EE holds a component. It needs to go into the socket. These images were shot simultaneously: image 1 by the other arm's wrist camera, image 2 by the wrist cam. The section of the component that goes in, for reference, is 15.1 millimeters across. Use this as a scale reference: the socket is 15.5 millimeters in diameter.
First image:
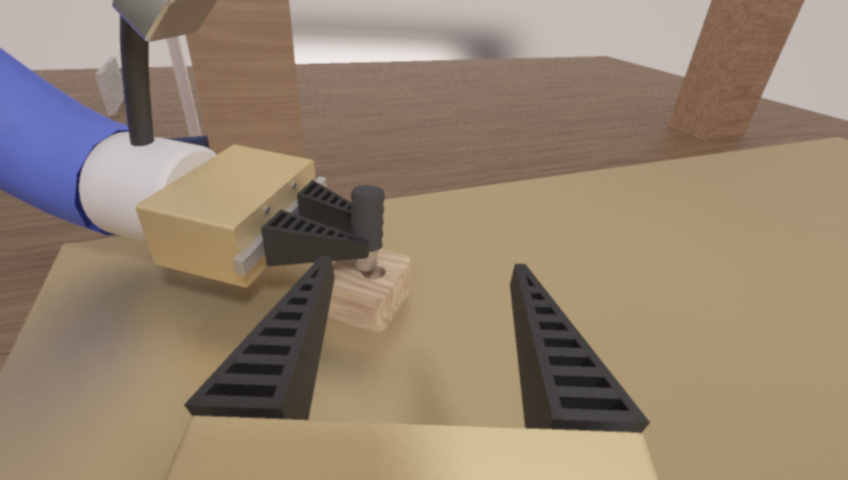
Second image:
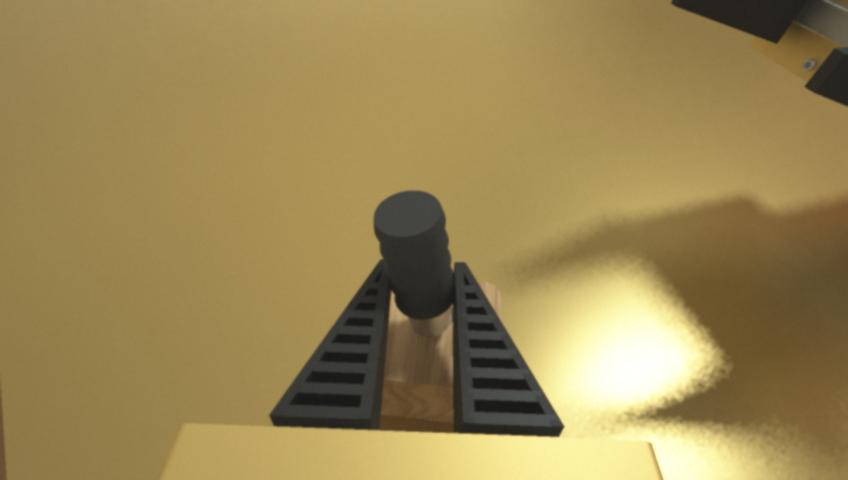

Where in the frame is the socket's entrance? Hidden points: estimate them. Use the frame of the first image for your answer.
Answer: (373, 271)
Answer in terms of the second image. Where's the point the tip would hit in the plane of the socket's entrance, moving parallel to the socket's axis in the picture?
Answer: (430, 325)
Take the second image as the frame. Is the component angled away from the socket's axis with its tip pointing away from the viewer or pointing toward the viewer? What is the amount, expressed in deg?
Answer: Toward, 0.2 degrees
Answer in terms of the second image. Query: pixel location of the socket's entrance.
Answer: (431, 313)
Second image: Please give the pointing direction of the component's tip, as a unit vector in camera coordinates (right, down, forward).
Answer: [0.13, 0.70, 0.70]
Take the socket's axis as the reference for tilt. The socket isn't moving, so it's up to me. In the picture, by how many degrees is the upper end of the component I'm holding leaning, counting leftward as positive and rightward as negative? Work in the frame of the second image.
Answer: 6.8°
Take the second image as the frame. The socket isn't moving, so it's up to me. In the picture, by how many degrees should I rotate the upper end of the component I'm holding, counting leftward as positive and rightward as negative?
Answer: -6.8°
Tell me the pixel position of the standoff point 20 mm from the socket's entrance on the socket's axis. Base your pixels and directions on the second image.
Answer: (430, 279)
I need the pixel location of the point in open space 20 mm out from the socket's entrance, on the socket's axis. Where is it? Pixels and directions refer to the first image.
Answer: (373, 246)
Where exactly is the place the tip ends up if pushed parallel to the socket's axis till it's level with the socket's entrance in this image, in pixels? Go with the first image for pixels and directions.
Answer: (366, 269)
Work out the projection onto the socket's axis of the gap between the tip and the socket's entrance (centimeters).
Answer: 0.37 cm
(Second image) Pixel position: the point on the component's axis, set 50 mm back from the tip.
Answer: (408, 219)
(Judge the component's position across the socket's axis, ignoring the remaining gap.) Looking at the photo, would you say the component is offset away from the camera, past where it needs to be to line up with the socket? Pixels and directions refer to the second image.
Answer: No
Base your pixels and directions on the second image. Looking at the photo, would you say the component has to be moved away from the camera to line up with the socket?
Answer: Yes
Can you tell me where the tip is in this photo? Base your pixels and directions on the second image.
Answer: (430, 320)
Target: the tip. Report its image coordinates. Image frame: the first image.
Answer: (366, 265)
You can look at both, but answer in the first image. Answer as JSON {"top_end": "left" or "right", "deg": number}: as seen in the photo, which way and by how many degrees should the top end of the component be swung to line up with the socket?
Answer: {"top_end": "left", "deg": 2.5}
